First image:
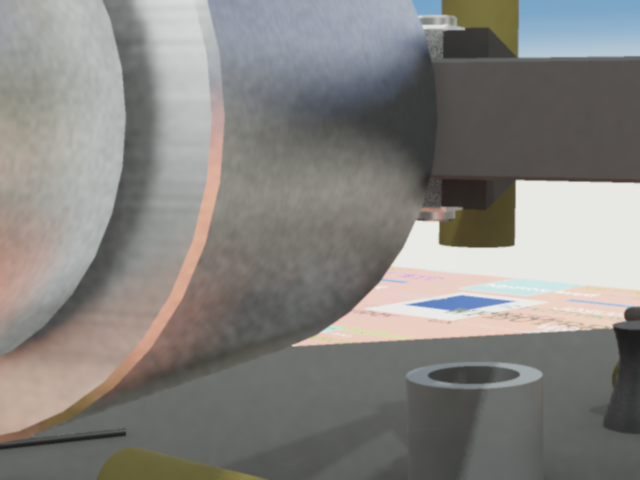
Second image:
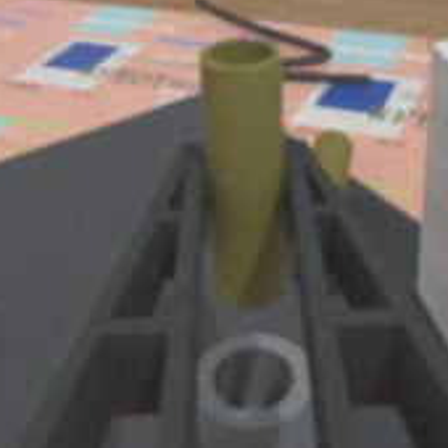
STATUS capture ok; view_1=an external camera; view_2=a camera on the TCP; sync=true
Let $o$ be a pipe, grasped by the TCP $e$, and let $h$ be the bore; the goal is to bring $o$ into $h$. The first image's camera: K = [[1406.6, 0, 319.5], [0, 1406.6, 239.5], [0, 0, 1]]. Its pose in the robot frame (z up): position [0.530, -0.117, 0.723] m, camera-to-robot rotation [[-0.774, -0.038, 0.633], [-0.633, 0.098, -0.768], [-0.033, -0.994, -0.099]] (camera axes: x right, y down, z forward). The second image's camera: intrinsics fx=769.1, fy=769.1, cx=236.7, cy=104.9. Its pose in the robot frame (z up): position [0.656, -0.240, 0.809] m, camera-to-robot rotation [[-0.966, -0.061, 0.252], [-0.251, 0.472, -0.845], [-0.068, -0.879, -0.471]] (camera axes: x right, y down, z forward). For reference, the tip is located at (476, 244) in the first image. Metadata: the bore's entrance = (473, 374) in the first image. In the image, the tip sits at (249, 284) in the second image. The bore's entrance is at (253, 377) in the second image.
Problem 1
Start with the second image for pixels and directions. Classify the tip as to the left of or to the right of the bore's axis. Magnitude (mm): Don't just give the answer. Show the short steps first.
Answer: Tip at (249, 284), bore at (253, 377)
Gap along the axis ≈ 28.1 mm
Pushed straight in, it lands at (256, 373)
Its miss has a component of 3.7 px to the right
Scale that way ≈ 4.11 px/mm
Offset = 3.7 / 4.11 = 0.9 mm
Answer: right, 0.9 mm
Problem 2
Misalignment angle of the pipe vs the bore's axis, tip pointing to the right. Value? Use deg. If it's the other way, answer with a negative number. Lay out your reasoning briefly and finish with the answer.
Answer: Tip at (249, 284)
50 mm back along its center line: (241, 85)
If it were straight, that would be at (234, 89)
The difference has a component of 7.6 px to the right
At about 5.07 px/mm, that's 7.6 / 5.07 = 1.5 mm
Its upper end leans asin(1.5 / 50) = 2° that way, so its tip points to the left
Answer: -2
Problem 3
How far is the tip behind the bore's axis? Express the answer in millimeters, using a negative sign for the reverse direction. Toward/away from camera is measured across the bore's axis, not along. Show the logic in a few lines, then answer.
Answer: The second image: tip at (249, 284), bore at (253, 377)
The first image: tip at (476, 244), bore at (473, 374)
Let g be the gap along the axis, d the offset away from the second image's camera, and s the offset to the right in the second image
s ≈ 0.9 mm
In the second image it looks 19.9 mm out along the axis: 0.67 g + 0.74 d = 19.9
In the first image it looks 27.7 mm out along the axis: 0.98 g + 0.19 d - 0.06 s = 27.7
Solving: g = 28.0 mm, d = 1.5 mm
Answer: 1.5
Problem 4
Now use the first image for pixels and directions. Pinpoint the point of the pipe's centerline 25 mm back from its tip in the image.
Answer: (478, 127)
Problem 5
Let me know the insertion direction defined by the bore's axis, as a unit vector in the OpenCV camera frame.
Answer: [0.03, 0.99, 0.10]
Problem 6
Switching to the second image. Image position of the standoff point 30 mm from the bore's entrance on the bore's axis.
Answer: (245, 282)
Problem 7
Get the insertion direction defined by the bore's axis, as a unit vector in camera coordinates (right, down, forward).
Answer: [0.07, 0.88, 0.47]
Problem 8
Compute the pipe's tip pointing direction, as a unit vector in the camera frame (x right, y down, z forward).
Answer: [0.04, 0.89, 0.45]
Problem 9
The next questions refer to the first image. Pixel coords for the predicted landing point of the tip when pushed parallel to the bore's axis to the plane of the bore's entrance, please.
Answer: (479, 373)
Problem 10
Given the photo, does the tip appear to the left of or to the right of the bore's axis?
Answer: right
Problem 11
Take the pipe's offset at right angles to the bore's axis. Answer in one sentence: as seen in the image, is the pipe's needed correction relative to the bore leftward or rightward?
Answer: Its needed correction is leftward.
